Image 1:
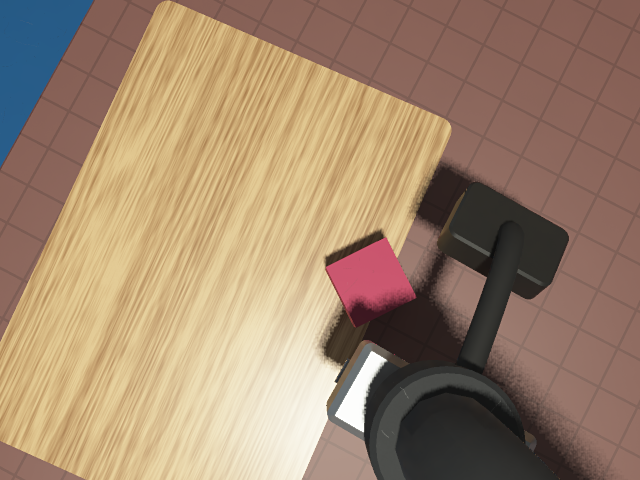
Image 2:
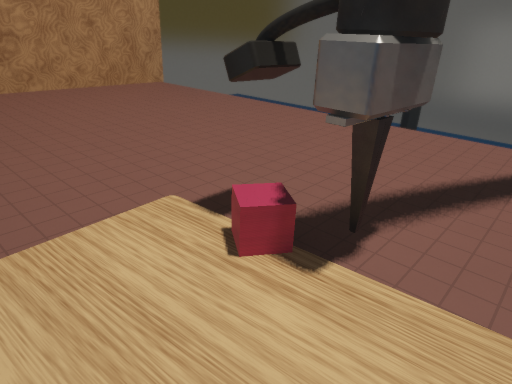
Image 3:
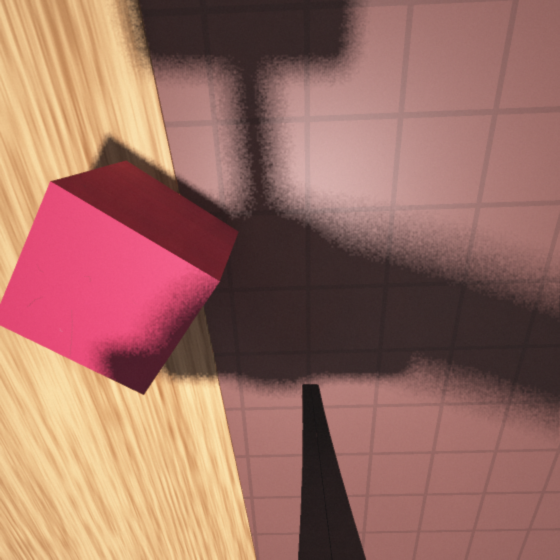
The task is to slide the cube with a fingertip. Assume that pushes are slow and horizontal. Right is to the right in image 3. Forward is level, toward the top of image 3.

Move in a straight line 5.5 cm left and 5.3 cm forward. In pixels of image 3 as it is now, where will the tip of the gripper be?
[164, 271]

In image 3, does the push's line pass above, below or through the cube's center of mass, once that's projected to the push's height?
Through it

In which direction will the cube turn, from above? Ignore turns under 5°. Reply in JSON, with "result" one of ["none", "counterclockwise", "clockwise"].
{"result": "none"}
